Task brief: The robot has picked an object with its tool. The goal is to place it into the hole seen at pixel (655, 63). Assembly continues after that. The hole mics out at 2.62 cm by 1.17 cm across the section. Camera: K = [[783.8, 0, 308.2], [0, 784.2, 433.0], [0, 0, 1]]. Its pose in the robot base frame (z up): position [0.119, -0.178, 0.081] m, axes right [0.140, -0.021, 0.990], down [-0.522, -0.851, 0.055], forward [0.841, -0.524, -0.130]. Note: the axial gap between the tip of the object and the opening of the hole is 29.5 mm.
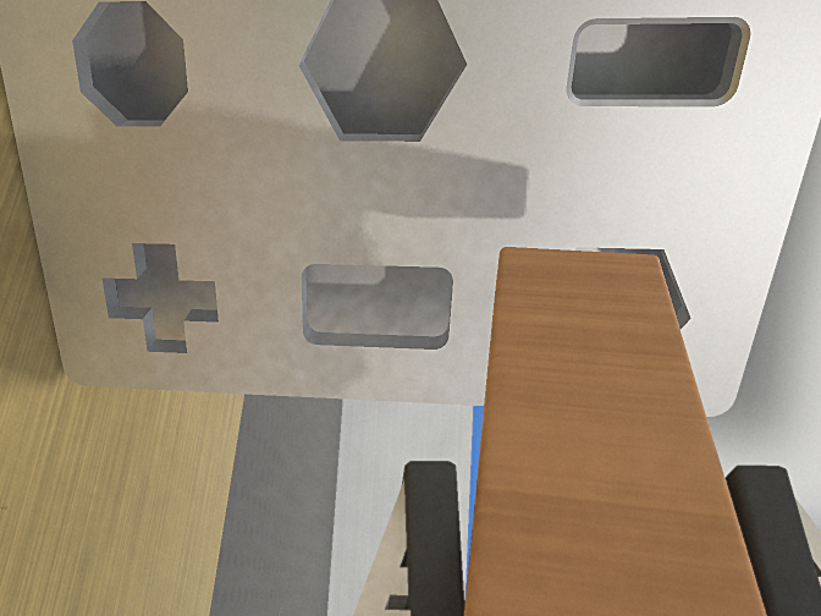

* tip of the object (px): [573, 278]
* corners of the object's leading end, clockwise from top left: [500, 246], [660, 255], [647, 310], [494, 299]
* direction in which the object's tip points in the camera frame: [0.23, -0.58, 0.78]
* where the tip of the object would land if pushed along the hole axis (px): [551, 223]
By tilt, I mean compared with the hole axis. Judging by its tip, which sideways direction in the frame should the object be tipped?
Left
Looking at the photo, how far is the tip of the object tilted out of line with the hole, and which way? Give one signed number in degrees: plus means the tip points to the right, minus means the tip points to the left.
5°
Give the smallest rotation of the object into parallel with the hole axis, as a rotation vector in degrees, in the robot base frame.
[0, 5, -4]
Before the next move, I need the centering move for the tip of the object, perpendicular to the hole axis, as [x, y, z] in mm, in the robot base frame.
[0.0, 27.5, 13.3]
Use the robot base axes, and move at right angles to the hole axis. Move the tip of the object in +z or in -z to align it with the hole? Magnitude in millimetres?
+z, 13.3 mm
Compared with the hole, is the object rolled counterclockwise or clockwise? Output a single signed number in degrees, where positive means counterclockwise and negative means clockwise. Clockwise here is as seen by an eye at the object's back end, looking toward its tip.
0
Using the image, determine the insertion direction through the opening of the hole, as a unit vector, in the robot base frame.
[1.00, 0.00, 0.00]
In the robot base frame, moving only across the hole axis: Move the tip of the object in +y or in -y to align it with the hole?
+y
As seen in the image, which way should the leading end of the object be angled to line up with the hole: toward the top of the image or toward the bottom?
bottom
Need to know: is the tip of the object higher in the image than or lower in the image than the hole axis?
lower
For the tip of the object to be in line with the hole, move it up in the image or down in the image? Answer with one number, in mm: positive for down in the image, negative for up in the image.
-27.8
